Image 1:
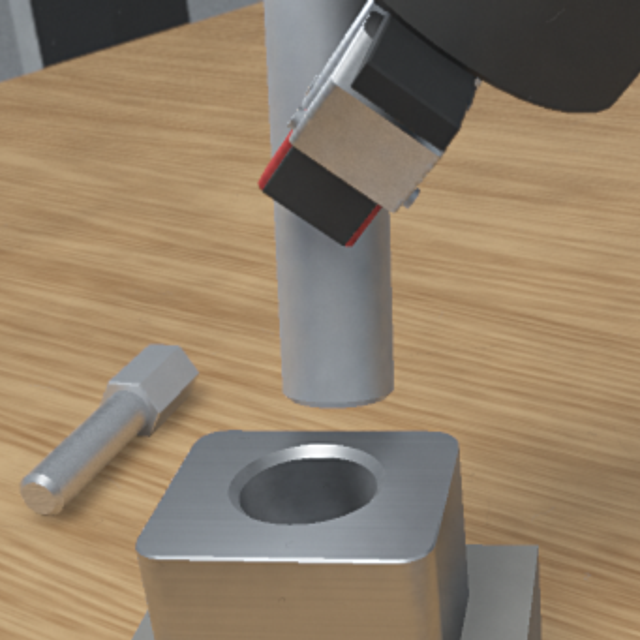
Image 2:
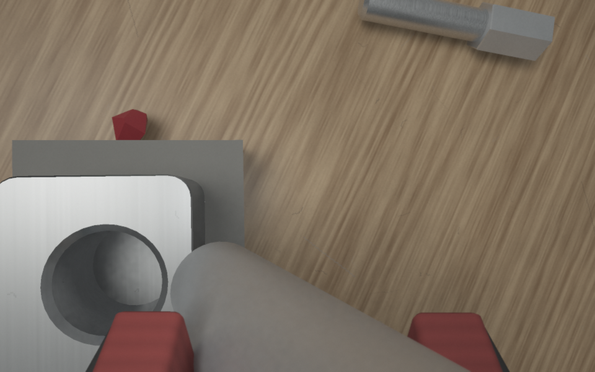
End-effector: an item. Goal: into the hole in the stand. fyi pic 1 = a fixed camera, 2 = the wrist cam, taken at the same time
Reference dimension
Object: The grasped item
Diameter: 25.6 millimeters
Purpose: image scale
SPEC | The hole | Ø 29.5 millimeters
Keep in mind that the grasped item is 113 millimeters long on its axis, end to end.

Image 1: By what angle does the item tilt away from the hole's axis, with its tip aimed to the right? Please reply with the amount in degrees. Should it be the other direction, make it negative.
-4

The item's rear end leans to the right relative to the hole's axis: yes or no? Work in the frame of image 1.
Yes

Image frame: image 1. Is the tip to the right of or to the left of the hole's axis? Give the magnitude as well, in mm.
9.2 mm right

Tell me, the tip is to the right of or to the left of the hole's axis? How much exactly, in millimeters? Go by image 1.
9.2 mm right

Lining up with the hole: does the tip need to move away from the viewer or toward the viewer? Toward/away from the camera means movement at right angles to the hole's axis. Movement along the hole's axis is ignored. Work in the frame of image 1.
Toward

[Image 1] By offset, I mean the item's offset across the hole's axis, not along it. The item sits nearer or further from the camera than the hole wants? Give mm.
Further, 29.5 mm.

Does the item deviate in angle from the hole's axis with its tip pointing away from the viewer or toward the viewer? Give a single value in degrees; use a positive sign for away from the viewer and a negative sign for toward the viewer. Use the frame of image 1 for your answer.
-13

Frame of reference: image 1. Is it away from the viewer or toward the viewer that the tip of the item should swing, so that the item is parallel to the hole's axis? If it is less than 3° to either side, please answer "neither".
Away
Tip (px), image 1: [338, 396]
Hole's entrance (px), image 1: [307, 482]
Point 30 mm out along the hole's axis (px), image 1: [290, 355]
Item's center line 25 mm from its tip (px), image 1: [334, 288]
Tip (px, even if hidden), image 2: [218, 287]
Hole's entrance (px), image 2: [105, 284]
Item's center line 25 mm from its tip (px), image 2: [239, 313]
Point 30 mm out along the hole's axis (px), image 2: [57, 317]
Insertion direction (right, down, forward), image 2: [-0.14, 0.02, 0.99]
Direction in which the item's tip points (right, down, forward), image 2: [-0.37, 0.00, 0.93]
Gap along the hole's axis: 4.8 mm
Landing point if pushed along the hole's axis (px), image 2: [219, 283]
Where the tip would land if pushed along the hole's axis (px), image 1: [340, 415]
